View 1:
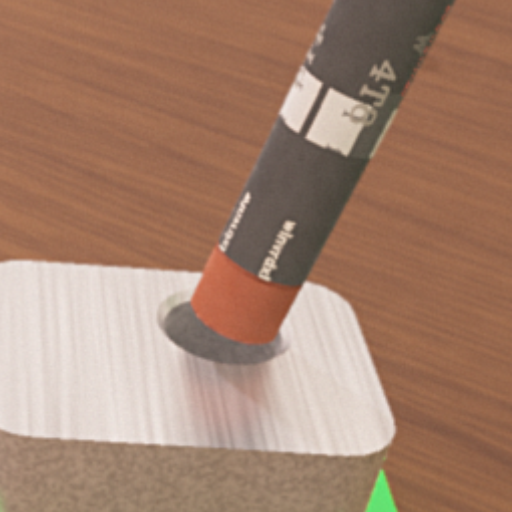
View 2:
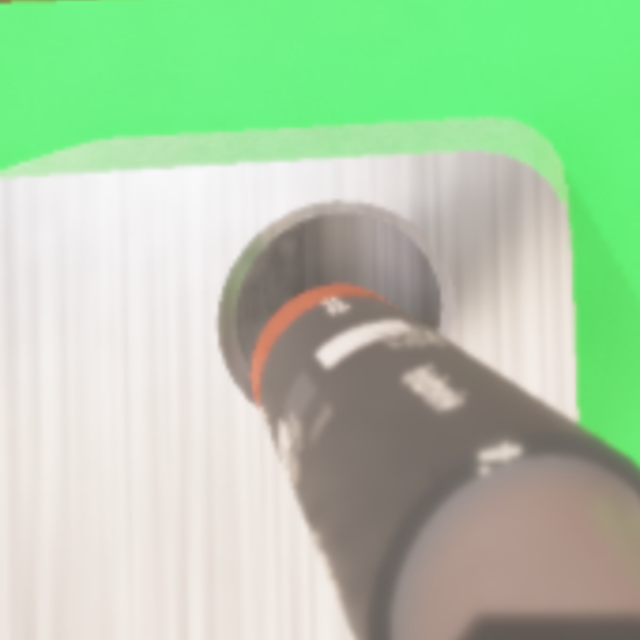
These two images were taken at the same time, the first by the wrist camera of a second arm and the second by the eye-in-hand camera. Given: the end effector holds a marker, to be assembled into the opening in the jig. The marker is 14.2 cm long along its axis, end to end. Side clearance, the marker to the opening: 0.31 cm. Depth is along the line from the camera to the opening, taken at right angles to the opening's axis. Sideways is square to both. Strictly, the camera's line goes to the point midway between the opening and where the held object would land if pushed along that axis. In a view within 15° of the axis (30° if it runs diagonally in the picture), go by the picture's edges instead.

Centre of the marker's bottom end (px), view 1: [231, 321]
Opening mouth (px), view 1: [224, 324]
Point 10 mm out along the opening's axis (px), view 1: [234, 282]
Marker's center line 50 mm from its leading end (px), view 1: [350, 87]
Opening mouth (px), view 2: [337, 316]
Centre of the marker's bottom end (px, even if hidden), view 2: [333, 364]
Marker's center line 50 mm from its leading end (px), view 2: [399, 442]
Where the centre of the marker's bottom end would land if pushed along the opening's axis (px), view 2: [338, 355]
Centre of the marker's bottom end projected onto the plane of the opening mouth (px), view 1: [227, 337]
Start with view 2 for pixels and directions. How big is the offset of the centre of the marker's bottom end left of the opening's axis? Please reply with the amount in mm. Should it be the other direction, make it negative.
-2.6
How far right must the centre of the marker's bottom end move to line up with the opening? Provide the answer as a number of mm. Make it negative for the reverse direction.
-2.6
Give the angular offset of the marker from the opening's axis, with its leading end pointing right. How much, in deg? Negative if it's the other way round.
-9
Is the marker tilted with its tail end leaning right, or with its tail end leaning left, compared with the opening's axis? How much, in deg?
Right, 9°
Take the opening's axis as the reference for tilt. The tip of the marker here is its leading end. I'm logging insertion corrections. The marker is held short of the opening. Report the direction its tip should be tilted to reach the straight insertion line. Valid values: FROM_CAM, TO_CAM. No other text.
TO_CAM
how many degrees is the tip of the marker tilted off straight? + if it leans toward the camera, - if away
-12°
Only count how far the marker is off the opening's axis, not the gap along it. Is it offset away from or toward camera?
Away
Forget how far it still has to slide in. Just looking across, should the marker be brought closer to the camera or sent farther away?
closer
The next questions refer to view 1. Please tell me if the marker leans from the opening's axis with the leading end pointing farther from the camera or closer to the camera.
Closer
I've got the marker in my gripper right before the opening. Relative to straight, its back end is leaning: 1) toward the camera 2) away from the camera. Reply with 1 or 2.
2
